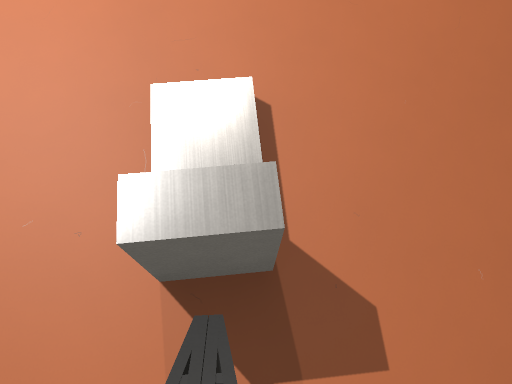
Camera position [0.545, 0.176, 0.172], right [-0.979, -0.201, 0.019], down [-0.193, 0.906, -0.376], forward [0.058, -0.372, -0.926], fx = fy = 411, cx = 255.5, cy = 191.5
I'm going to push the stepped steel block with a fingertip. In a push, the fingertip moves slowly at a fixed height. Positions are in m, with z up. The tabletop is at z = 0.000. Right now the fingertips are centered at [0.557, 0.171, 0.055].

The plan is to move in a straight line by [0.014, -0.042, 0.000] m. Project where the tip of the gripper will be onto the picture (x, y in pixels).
[199, 180]

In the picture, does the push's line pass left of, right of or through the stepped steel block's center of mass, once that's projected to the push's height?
Through it

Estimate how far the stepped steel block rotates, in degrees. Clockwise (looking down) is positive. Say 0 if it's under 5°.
0

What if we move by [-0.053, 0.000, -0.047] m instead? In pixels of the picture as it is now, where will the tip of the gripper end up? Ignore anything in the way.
[360, 369]
